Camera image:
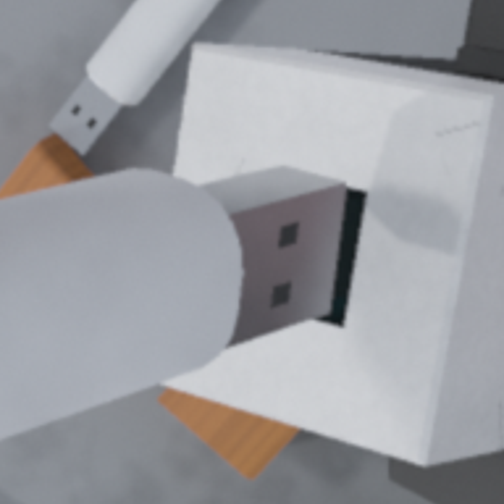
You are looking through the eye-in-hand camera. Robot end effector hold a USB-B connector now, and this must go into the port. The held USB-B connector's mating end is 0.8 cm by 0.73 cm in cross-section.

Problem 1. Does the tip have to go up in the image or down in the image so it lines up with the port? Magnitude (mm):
down, 1 mm
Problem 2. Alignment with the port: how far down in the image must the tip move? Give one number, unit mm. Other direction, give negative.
+1
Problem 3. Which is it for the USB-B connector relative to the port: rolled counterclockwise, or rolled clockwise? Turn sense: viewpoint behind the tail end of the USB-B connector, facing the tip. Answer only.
clockwise
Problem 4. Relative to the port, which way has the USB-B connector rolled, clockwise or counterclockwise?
clockwise
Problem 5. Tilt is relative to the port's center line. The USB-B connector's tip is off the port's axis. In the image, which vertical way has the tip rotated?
Up
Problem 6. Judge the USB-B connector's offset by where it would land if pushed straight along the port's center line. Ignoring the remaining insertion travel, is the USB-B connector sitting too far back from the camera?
No.
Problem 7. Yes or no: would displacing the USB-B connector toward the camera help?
No
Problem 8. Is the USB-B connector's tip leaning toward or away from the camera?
It's leaning toward the camera.
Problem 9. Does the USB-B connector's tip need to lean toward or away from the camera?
It needs to lean away from the camera.
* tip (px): (288, 232)
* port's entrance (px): (302, 247)
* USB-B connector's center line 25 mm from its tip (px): (9, 314)
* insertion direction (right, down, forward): [0.68, -0.07, 0.73]
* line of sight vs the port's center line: 33°
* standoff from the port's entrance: 6 mm
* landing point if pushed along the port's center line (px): (346, 229)
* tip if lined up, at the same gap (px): (243, 250)
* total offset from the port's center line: 3 mm
